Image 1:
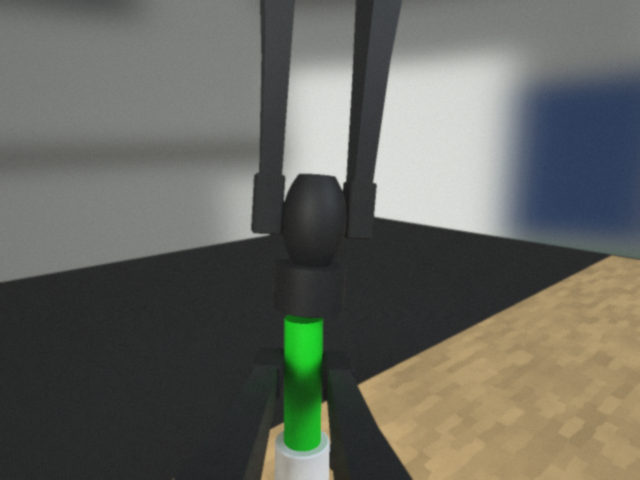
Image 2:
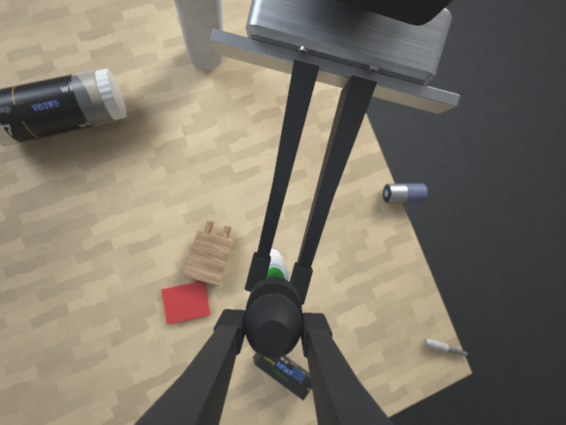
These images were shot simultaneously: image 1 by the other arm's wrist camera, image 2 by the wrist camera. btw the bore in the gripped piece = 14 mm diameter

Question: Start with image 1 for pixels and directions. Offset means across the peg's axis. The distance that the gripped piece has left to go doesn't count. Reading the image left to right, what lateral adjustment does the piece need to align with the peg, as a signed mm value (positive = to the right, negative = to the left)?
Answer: -1.3 mm

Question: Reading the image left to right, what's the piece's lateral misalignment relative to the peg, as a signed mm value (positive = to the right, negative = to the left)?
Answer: +1.3 mm

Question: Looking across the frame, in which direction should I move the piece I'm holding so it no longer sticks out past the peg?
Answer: To the left.

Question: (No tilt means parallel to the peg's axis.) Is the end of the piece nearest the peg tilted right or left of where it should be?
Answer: left

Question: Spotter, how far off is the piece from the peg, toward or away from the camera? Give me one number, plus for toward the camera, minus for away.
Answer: -1.2 mm

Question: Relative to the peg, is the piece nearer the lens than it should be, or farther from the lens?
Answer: Farther

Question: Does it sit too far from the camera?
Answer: Yes.
